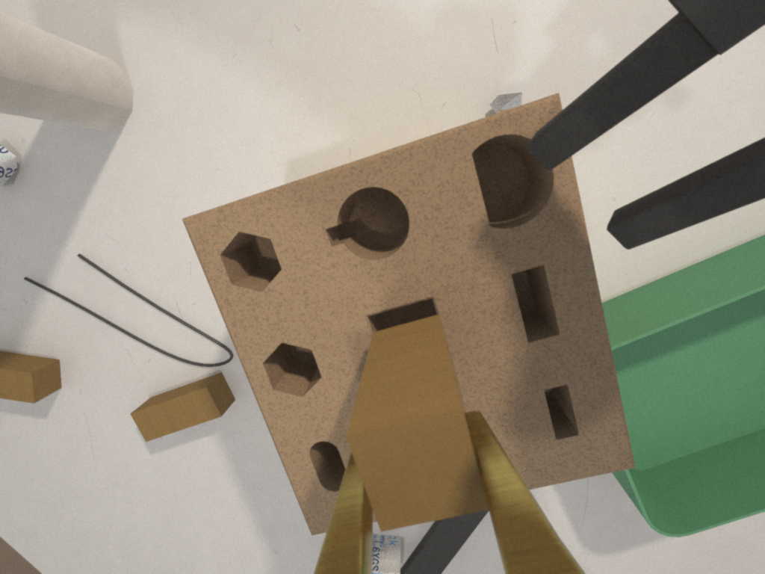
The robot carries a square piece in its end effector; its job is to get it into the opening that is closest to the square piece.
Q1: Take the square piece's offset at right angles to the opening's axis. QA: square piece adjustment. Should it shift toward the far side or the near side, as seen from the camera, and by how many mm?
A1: Near side, 3.3 mm

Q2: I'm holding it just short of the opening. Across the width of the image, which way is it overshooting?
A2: To the right.

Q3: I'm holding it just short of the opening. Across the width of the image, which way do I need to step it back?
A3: To the left.
